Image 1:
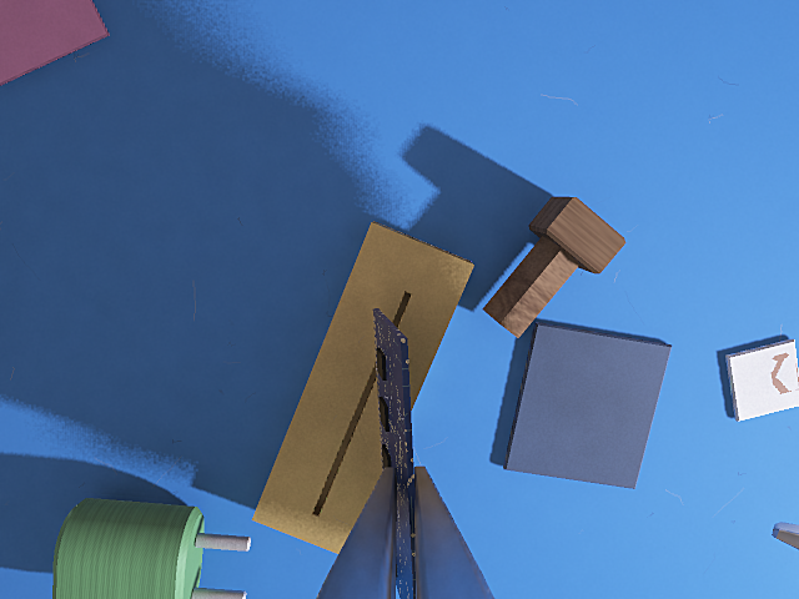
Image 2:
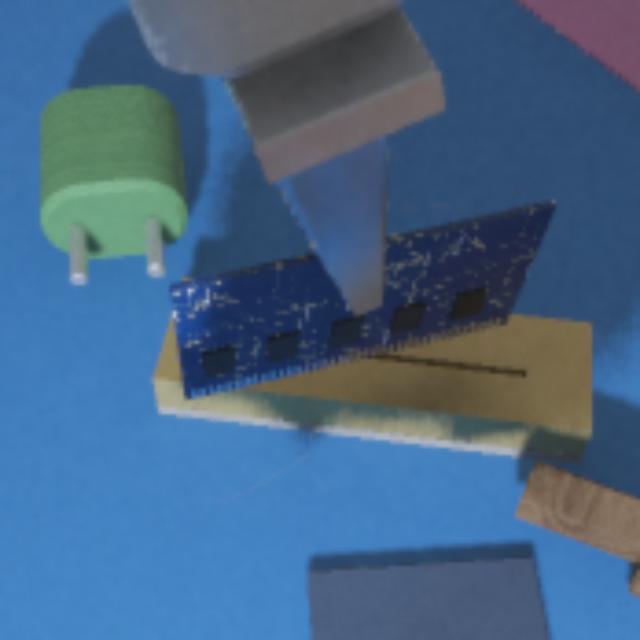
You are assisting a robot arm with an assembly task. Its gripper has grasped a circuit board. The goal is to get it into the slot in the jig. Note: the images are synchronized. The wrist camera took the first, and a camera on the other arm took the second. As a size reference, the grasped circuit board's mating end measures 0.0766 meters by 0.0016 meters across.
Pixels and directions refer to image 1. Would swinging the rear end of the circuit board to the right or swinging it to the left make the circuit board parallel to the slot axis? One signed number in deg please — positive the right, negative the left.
-11.7
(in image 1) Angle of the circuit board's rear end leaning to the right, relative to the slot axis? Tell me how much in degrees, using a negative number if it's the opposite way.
11.7
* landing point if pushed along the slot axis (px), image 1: (383, 426)
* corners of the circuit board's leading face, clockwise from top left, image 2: (191, 393), (497, 320), (499, 326), (192, 399)
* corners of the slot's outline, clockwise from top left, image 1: (403, 296), (409, 298), (320, 512), (314, 510)
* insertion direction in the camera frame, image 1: [0.02, -0.14, 0.99]
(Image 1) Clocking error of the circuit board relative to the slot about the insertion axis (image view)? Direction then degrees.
CCW 25.3 deg
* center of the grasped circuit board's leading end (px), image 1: (382, 434)
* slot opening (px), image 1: (360, 407)
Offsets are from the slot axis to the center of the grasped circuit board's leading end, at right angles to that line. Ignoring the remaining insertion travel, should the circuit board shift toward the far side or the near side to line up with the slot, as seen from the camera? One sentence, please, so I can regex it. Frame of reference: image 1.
It should shift toward the near side.
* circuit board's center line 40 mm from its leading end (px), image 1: (409, 495)
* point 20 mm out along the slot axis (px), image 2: (368, 293)
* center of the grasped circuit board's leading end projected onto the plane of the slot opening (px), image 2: (347, 381)
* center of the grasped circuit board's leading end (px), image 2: (348, 359)
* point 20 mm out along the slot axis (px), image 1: (354, 429)
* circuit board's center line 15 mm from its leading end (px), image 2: (354, 324)
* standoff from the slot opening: 8 mm
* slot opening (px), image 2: (364, 354)
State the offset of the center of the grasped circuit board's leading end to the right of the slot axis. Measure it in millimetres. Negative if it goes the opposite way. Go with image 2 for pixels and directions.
-3
